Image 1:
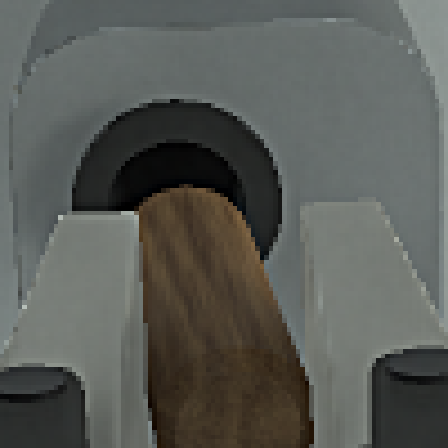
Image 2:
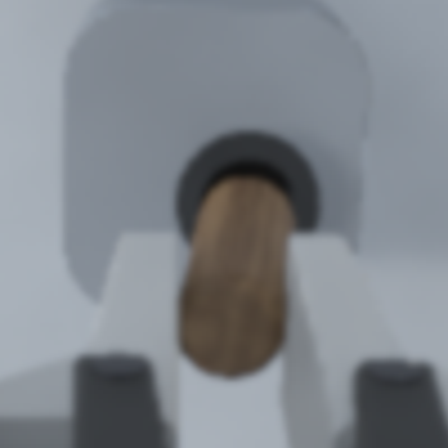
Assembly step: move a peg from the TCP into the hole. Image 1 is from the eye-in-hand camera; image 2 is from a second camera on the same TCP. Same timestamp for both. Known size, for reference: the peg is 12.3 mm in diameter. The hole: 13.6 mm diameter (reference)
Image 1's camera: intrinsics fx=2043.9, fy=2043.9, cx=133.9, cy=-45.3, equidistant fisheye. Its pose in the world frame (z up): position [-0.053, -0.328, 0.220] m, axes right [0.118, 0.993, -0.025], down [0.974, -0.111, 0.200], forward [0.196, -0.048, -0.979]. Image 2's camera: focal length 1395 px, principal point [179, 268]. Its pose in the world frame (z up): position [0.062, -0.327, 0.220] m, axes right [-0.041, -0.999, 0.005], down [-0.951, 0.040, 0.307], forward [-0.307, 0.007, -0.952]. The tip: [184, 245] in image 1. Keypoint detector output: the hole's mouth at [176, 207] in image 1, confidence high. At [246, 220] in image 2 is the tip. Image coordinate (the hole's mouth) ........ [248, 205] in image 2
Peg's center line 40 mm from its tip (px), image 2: [229, 324]
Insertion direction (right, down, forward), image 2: [-0.01, -0.31, 0.95]
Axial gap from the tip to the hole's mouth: 9 mm
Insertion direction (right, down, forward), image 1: [0.03, -0.20, 0.98]
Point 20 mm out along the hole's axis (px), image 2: [256, 247]

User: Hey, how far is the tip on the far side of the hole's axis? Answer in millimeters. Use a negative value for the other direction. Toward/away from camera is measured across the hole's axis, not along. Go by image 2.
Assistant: -1

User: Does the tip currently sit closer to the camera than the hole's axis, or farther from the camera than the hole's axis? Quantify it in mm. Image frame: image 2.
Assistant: Closer, 1 mm

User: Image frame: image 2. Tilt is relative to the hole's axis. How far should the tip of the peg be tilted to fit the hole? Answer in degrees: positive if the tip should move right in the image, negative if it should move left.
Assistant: -5°

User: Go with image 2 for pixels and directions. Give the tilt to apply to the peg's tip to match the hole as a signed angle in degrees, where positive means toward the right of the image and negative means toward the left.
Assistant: -5°
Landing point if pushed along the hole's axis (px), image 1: [184, 212]
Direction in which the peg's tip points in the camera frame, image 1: [-0.07, -0.19, 0.98]

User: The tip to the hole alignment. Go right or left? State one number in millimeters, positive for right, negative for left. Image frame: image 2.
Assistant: 1

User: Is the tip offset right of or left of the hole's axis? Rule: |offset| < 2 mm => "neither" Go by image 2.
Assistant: neither
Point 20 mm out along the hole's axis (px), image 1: [175, 280]
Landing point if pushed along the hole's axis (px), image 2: [243, 202]
